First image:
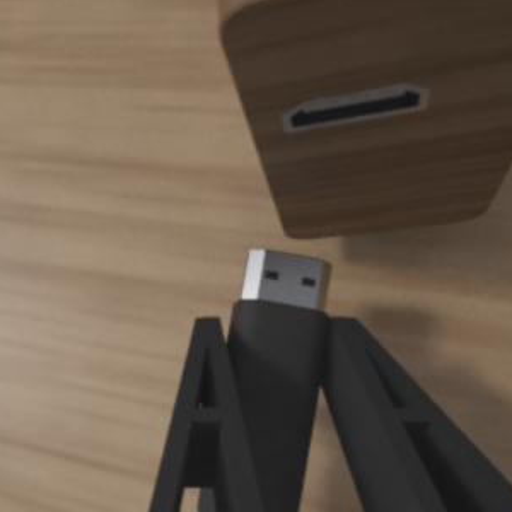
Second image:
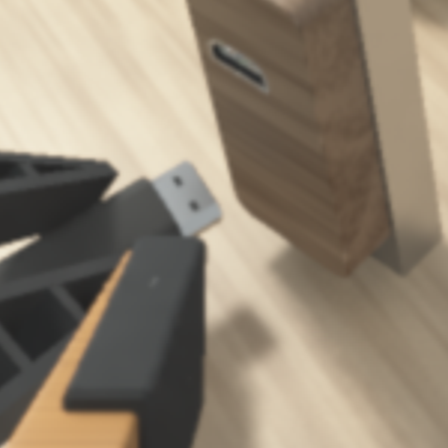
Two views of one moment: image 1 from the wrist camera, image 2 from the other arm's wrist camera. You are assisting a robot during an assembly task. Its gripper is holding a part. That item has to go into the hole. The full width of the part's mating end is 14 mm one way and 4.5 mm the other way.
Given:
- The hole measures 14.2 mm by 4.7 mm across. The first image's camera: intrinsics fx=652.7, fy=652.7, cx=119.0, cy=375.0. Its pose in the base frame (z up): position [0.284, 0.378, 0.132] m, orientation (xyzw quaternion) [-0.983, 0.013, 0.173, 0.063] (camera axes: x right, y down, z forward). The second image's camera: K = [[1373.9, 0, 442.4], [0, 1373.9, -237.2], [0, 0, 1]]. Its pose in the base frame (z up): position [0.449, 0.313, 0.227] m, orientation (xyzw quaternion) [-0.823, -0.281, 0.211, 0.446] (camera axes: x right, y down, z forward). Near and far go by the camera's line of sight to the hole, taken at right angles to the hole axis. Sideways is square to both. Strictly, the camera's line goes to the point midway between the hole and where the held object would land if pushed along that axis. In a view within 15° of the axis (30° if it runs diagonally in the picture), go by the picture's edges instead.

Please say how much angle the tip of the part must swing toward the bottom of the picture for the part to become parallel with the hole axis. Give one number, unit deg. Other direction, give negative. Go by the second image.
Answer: -9
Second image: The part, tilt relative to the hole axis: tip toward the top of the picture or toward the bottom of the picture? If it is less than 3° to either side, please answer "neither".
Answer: Down
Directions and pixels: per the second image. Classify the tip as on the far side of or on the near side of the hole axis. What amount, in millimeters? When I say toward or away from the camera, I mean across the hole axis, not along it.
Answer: Far side, 31.9 mm
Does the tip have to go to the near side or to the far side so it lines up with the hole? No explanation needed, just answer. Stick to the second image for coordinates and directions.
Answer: Near side
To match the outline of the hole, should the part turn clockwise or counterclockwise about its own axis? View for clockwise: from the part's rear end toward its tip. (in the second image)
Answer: Counterclockwise
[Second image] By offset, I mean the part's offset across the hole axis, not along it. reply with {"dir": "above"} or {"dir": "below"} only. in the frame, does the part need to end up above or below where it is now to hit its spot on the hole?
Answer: {"dir": "above"}
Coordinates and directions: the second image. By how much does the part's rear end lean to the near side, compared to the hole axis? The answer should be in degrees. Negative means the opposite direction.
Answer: -8
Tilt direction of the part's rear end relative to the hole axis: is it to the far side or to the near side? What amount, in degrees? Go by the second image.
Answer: Far side, 8°
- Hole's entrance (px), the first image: x=353, y=107
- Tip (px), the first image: x=291, y=256
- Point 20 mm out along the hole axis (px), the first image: x=362, y=274
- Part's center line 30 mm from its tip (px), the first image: x=260, y=432
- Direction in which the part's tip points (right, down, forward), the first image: [0.19, -0.98, 0.06]
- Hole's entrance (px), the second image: x=236, y=63
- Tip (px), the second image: x=205, y=187
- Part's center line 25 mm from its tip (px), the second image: x=89, y=257
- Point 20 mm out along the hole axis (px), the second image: x=151, y=129
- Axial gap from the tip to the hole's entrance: 6.9 mm
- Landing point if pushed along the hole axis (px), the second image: x=231, y=165
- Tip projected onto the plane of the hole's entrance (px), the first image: x=289, y=217
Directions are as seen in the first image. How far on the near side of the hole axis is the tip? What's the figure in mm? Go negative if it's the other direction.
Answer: -33.8
